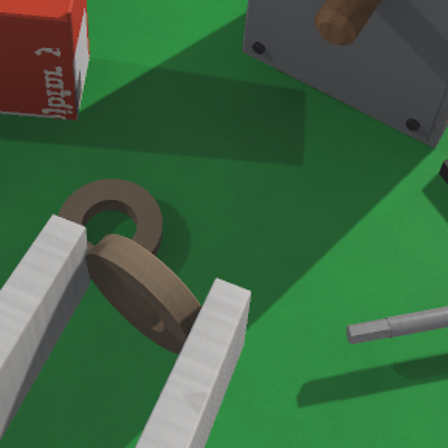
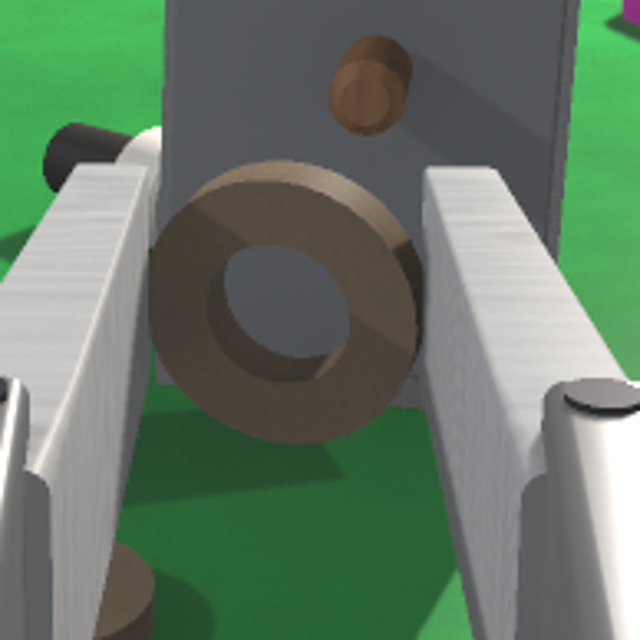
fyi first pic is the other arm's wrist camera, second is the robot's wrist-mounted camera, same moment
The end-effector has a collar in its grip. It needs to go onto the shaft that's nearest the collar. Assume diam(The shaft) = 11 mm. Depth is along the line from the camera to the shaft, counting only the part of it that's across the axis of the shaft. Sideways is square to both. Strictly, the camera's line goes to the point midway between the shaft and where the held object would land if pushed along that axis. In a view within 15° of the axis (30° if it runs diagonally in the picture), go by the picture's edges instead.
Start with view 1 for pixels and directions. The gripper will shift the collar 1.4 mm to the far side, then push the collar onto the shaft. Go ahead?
Not yet. Swing the collar's back end 7.3 degrees right and 5.4 degrees to the near side, pivoting on its leading end. Then make that move, and push it straight on.
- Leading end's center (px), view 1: (155, 283)
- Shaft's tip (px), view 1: (331, 33)
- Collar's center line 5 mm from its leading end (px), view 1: (138, 303)
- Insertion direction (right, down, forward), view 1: [0.48, -0.64, 0.60]
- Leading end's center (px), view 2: (293, 290)
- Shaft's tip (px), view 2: (364, 101)
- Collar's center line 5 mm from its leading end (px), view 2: (278, 312)
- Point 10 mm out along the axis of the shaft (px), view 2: (357, 120)
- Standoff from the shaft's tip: 75.7 mm
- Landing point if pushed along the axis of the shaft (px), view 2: (365, 92)
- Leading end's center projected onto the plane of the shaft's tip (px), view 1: (332, 29)
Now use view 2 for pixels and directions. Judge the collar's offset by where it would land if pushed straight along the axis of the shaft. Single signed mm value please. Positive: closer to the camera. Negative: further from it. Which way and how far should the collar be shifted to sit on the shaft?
-1.3
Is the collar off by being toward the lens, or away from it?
Toward the lens, 1.3 mm.
